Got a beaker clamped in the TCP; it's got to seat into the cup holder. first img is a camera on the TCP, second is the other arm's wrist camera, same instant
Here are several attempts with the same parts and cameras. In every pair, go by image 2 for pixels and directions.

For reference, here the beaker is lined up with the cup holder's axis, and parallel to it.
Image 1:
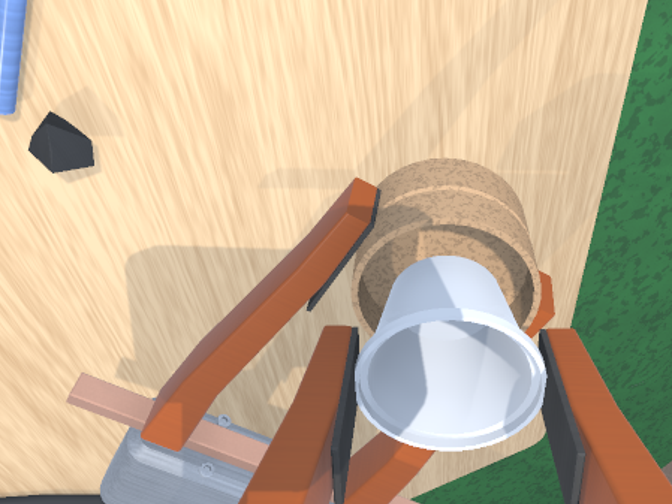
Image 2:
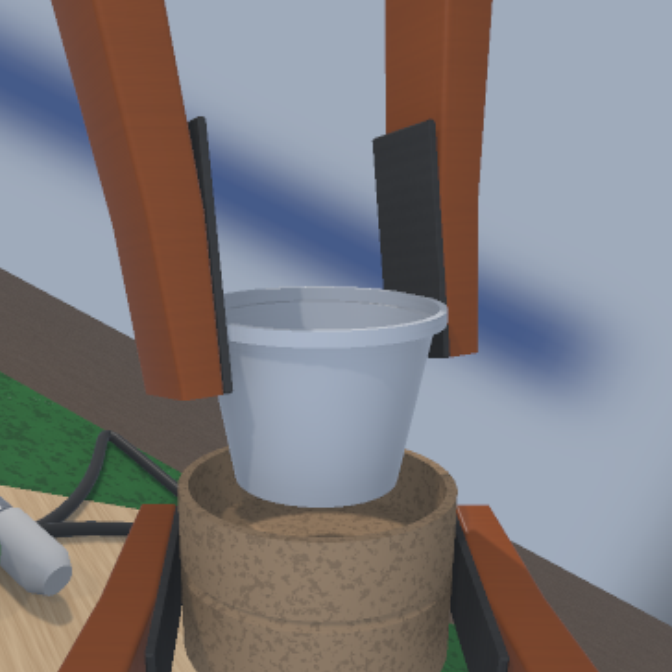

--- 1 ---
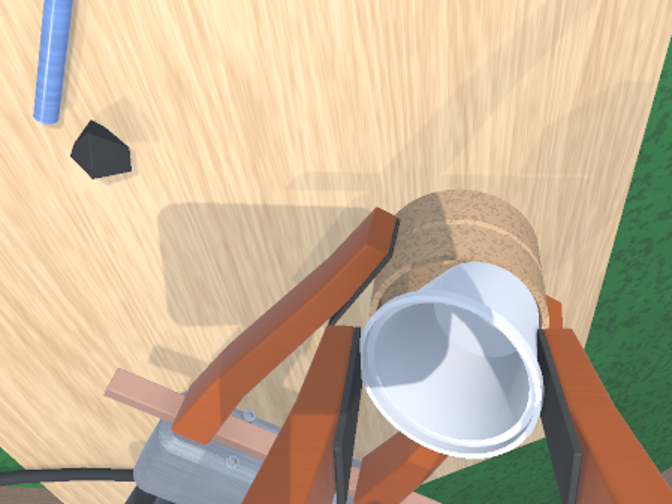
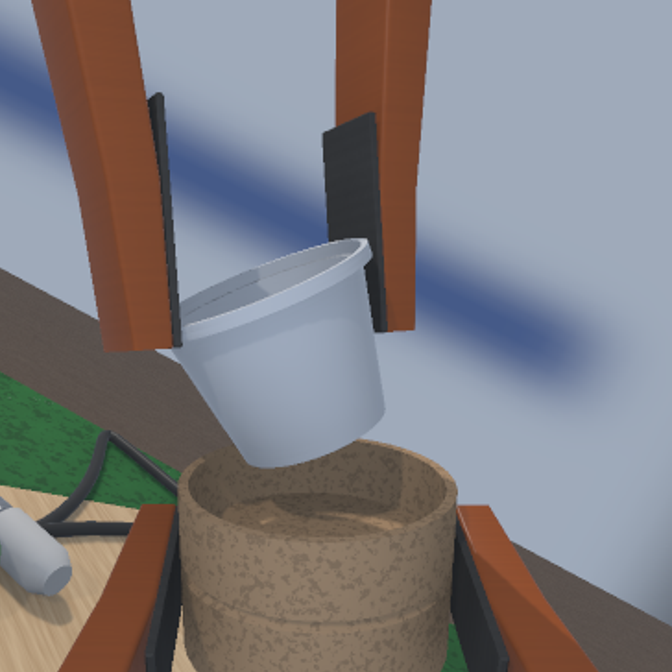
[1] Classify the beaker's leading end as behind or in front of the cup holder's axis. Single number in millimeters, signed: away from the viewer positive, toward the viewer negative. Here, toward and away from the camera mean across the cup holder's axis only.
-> 10
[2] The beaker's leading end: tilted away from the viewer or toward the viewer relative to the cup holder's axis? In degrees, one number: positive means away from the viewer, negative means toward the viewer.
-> 2
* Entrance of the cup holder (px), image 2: [315, 480]
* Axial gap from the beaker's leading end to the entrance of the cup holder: 4 mm
